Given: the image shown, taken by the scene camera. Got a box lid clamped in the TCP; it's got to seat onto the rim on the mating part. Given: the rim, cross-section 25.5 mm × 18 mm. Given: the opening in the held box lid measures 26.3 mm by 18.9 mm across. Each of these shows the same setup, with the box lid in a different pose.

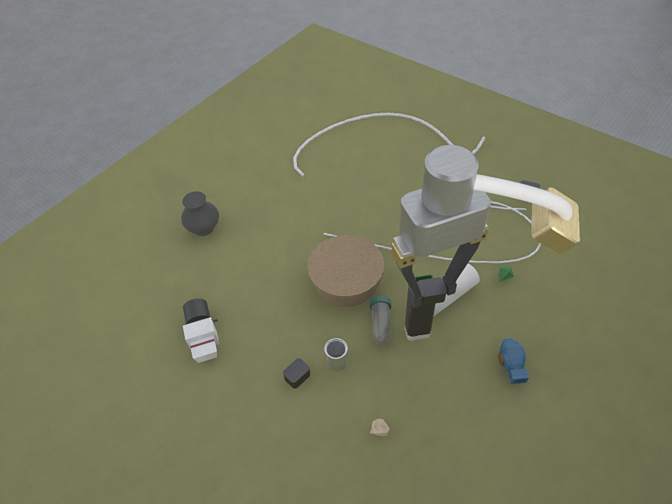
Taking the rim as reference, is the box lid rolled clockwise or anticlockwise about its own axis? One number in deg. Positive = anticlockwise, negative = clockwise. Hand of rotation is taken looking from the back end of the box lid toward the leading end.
0
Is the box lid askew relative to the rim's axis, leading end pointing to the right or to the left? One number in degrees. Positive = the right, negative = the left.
0
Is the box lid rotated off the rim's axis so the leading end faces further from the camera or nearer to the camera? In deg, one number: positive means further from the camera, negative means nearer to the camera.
0
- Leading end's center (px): (430, 295)
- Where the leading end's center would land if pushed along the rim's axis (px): (429, 300)
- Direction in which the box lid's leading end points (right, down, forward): [0.05, 0.62, 0.78]

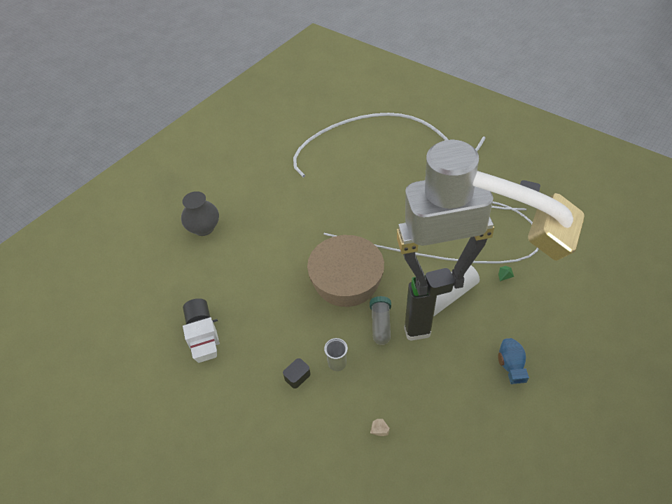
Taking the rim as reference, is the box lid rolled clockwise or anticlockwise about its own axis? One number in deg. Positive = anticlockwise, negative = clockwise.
8
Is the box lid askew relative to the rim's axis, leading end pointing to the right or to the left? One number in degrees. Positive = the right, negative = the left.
-4
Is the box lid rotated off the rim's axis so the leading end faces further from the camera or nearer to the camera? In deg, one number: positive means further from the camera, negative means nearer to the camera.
-1
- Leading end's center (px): (437, 286)
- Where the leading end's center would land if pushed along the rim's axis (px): (437, 287)
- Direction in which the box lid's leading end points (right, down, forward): [-0.02, 0.63, 0.78]

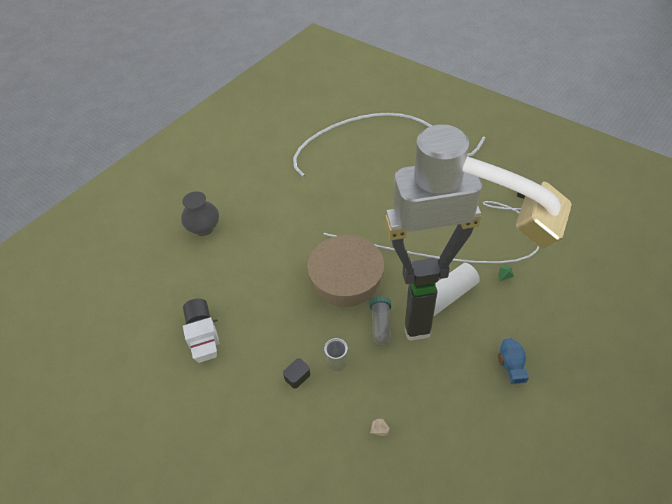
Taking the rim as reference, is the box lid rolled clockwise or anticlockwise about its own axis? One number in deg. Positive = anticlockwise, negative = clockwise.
0
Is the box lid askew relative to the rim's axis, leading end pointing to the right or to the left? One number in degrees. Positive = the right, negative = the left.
0
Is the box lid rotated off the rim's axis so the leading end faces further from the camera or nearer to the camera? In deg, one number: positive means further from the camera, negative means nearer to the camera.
0
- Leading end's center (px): (424, 276)
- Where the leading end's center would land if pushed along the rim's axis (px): (423, 281)
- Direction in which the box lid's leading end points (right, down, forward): [0.05, 0.62, 0.78]

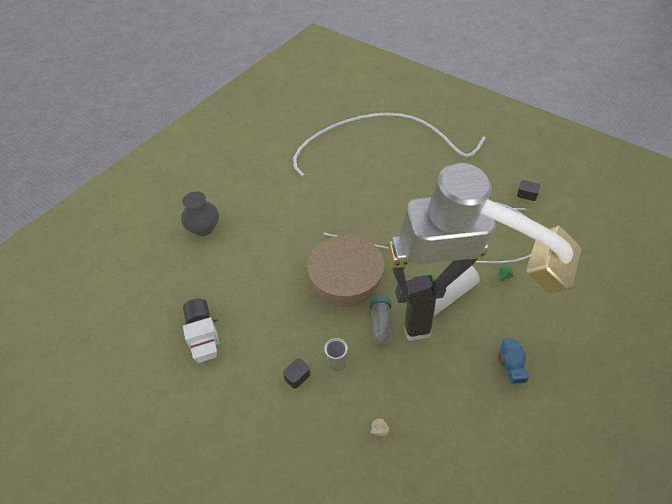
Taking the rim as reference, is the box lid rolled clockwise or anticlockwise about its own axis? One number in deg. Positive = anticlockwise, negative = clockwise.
2
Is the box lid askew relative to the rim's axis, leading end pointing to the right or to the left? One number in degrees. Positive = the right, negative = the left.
16
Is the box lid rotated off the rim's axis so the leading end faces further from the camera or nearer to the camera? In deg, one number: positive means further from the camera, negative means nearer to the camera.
-11
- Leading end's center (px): (420, 295)
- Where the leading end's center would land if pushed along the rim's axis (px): (420, 298)
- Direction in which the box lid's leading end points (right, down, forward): [0.28, 0.76, 0.59]

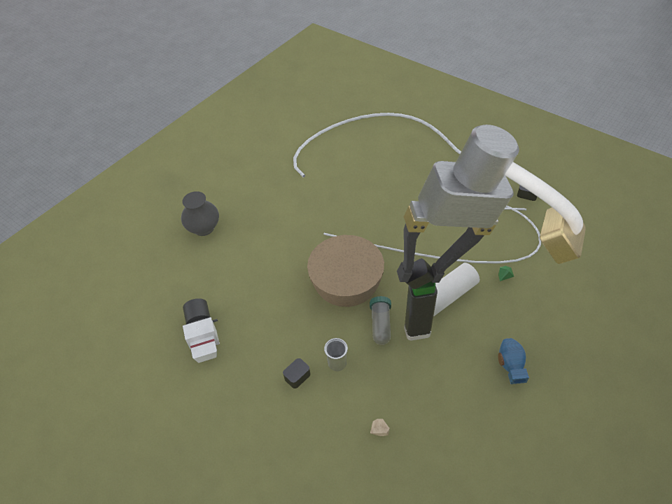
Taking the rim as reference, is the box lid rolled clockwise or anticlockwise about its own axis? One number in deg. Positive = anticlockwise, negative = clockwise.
0
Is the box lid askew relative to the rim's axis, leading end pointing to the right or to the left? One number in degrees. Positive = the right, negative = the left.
29
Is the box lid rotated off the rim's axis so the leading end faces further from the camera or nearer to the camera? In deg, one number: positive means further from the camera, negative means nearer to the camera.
12
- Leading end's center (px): (421, 277)
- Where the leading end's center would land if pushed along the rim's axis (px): (420, 282)
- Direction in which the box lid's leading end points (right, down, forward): [0.56, 0.45, 0.70]

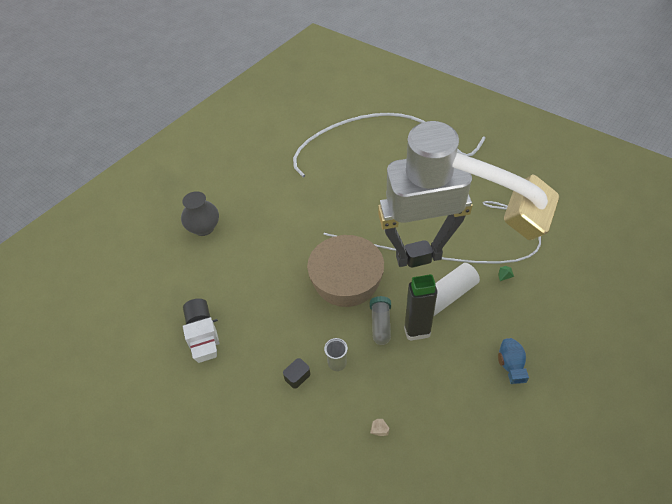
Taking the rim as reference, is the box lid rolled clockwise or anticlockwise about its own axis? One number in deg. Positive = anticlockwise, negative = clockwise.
8
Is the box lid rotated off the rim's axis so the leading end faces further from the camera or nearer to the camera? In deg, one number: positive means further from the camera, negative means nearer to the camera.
-7
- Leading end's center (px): (417, 259)
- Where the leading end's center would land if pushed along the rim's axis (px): (417, 262)
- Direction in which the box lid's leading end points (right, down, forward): [0.04, 0.71, 0.71]

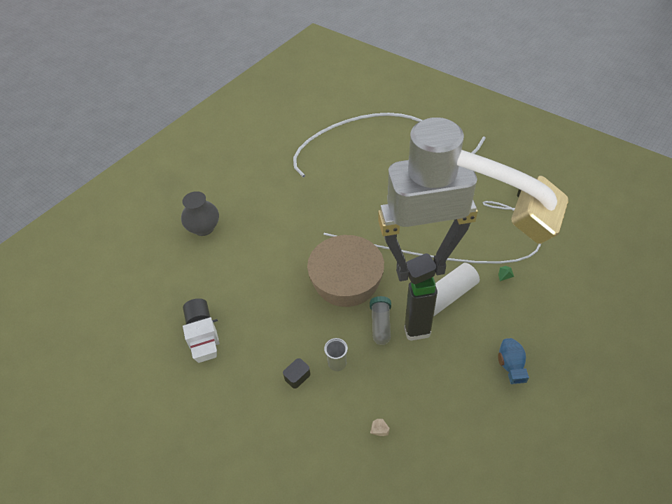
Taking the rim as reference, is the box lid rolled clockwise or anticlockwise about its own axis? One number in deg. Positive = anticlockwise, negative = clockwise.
13
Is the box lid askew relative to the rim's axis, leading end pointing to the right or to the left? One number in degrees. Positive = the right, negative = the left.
1
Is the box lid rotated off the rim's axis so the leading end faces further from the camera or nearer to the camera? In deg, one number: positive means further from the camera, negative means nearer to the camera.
10
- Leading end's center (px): (420, 272)
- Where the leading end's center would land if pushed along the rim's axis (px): (419, 283)
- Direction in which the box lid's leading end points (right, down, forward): [0.11, 0.47, 0.87]

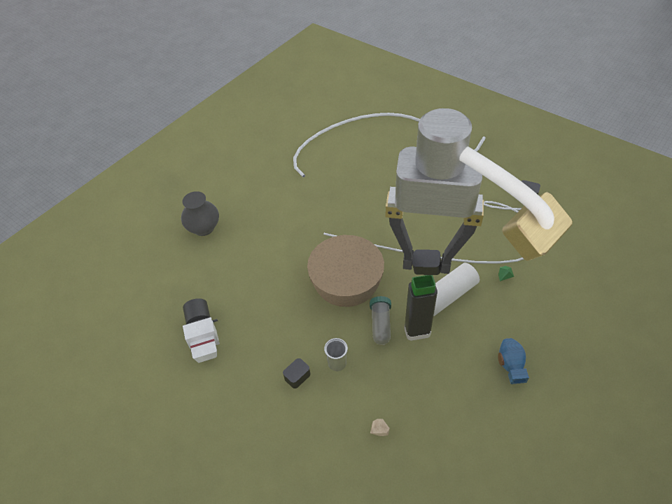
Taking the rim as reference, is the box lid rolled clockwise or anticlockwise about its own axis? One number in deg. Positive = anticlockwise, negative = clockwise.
-19
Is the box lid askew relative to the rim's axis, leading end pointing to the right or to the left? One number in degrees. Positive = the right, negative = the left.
9
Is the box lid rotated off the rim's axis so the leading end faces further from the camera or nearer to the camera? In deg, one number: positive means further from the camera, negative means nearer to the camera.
7
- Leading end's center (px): (427, 266)
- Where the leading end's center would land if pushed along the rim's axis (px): (425, 280)
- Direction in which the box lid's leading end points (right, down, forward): [0.22, 0.54, 0.81]
